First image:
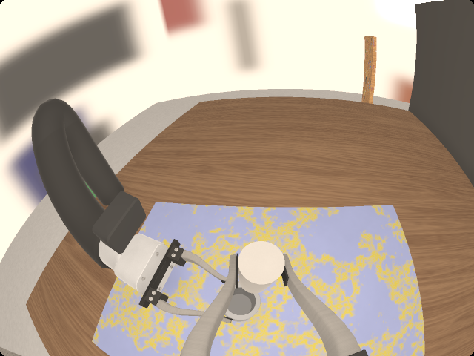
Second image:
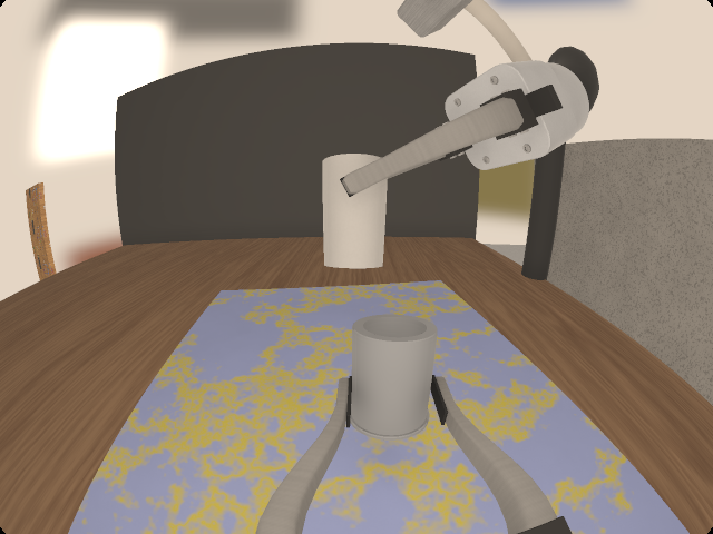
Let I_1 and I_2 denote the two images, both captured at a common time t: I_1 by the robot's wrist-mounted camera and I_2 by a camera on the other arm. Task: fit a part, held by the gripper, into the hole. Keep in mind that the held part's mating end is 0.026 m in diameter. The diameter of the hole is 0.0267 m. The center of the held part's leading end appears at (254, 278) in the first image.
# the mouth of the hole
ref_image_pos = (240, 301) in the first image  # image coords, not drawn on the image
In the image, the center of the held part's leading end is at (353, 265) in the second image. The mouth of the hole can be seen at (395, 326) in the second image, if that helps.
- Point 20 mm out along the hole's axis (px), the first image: (241, 298)
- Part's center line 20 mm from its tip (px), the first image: (257, 272)
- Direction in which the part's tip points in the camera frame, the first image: [-0.01, 0.71, 0.71]
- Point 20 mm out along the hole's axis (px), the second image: (397, 278)
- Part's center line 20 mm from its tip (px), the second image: (354, 217)
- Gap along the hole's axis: 25 mm
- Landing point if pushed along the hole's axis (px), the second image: (352, 321)
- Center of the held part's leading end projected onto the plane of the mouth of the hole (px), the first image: (251, 284)
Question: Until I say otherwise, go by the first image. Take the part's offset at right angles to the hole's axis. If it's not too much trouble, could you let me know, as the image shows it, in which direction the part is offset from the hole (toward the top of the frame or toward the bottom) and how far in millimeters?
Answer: Toward the top of the frame, 15 mm
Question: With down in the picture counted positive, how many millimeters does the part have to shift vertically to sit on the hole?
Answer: 15 mm
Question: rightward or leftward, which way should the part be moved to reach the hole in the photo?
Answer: leftward
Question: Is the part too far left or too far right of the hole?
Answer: right
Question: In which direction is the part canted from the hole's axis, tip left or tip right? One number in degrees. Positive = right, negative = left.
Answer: 0
